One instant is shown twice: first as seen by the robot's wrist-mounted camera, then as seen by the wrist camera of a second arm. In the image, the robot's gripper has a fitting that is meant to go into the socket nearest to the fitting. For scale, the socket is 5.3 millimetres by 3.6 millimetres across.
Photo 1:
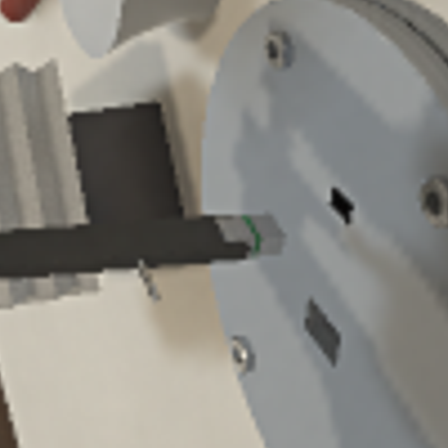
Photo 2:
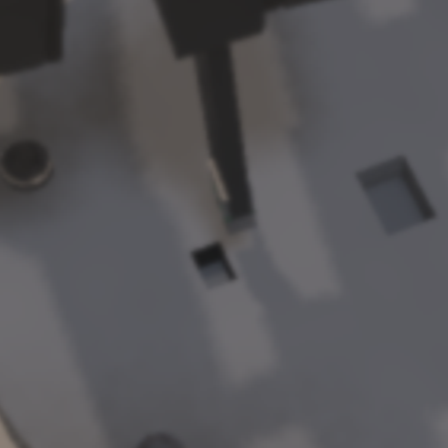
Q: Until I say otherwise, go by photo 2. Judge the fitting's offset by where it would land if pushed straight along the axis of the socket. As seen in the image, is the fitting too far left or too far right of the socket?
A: Too far right
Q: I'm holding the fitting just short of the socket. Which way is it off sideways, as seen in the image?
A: Right.
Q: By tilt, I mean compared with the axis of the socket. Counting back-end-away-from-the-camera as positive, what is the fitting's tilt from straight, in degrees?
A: -4 degrees
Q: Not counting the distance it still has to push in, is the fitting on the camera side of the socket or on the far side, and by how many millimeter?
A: On the far side, 1.0 mm.
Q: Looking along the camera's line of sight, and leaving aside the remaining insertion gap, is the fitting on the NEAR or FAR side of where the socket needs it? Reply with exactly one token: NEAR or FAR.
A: FAR
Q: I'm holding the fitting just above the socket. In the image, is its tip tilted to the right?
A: Yes
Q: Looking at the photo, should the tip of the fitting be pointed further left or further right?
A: It should be pointed further left.
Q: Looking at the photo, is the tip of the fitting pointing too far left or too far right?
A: It's pointing too far right.
